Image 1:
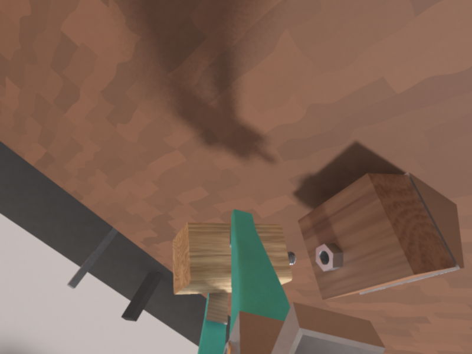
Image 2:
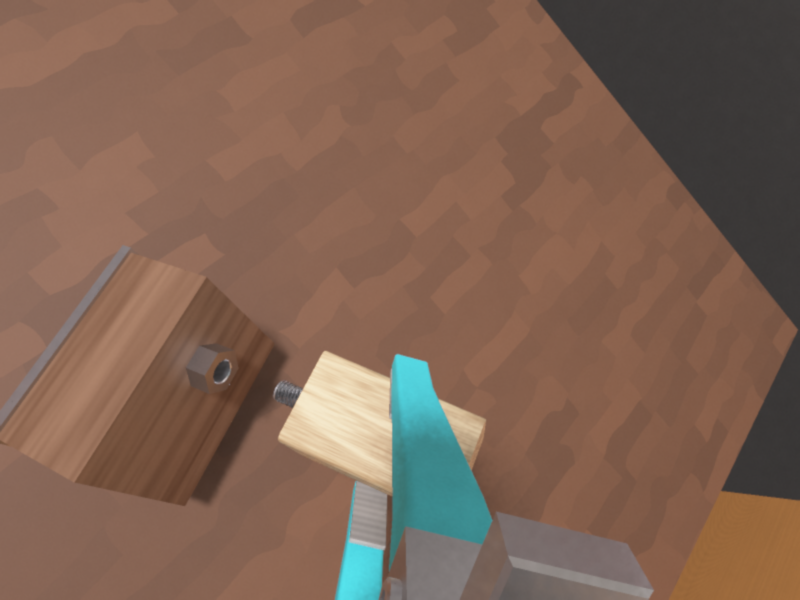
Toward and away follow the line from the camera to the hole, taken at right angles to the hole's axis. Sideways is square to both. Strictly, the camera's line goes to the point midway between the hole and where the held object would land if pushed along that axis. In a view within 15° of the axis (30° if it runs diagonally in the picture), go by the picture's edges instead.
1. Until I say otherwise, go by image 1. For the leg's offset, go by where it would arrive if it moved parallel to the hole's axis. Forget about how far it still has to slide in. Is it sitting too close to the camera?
No
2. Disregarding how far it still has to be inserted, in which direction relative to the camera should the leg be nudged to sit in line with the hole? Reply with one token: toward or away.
toward
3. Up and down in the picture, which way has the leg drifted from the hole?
Up
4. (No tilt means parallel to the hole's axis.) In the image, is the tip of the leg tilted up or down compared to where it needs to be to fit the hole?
down
